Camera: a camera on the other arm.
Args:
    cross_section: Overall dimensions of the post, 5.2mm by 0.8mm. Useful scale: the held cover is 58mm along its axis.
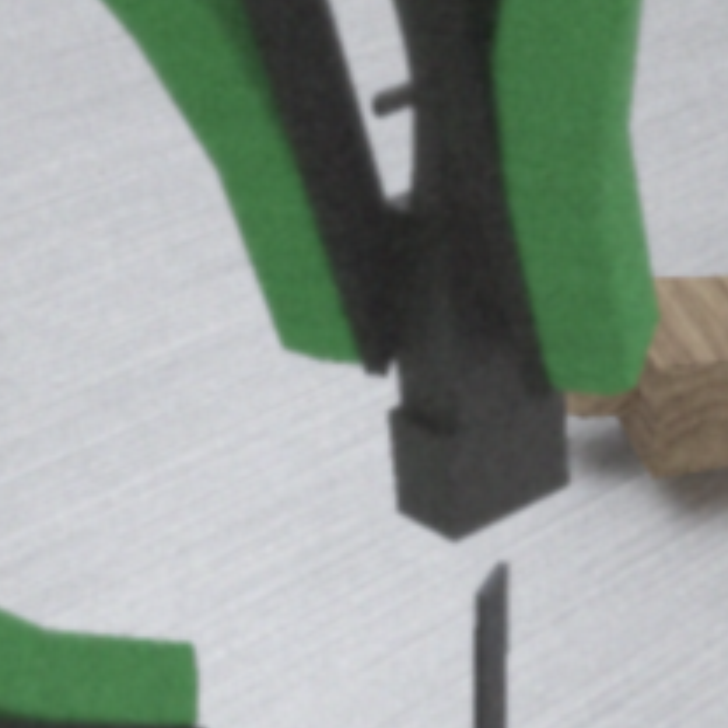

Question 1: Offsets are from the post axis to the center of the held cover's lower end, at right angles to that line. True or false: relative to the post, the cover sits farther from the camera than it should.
False
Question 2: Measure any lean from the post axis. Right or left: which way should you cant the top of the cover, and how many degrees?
Right, 4 degrees
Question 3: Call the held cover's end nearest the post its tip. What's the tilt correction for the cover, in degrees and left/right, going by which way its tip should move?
4° left
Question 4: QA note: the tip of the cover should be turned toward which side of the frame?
Left
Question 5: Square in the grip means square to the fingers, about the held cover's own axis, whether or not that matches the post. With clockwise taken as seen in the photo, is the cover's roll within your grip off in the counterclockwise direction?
No
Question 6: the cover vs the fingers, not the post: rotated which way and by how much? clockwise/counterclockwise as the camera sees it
clockwise, 29°
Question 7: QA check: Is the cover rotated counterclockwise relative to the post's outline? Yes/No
No
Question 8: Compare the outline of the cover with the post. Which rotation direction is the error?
Clockwise
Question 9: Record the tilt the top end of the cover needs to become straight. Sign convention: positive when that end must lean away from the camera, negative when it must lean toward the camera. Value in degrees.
2°
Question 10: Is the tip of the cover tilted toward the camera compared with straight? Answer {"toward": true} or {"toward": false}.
{"toward": false}
